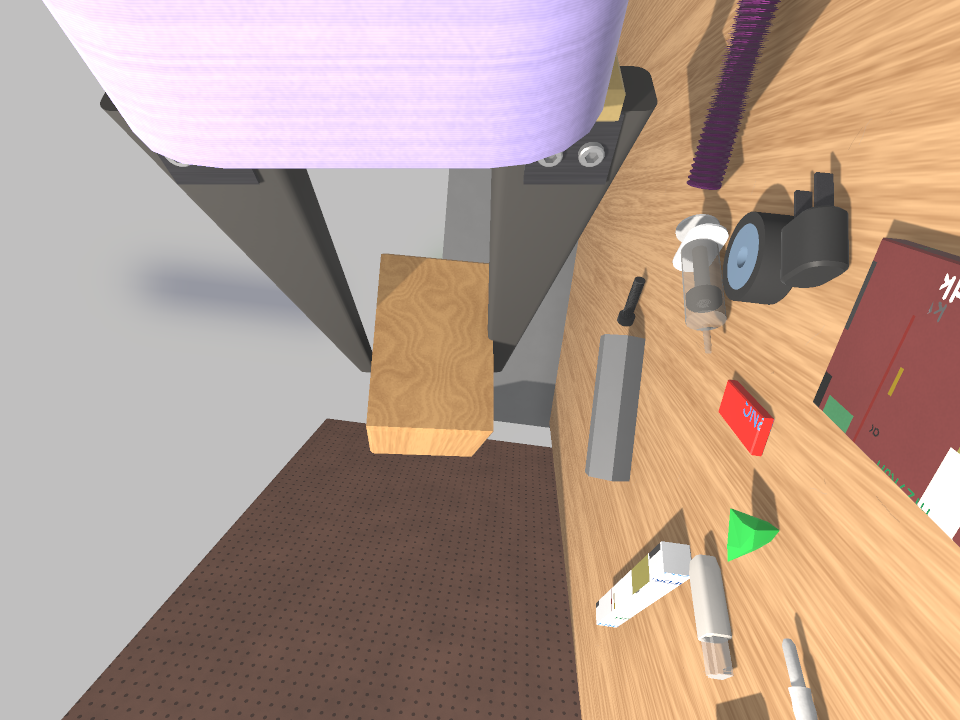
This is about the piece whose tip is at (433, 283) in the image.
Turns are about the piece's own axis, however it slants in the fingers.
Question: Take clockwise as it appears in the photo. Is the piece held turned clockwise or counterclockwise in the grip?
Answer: clockwise

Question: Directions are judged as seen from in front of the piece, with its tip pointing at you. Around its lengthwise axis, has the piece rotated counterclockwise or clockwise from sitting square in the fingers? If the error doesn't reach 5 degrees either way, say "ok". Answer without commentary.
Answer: counterclockwise

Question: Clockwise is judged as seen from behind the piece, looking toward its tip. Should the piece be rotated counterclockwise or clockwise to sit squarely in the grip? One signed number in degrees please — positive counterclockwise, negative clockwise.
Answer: 10

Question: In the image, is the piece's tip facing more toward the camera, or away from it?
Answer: away

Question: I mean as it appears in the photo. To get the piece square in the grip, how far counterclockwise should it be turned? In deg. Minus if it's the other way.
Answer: 10
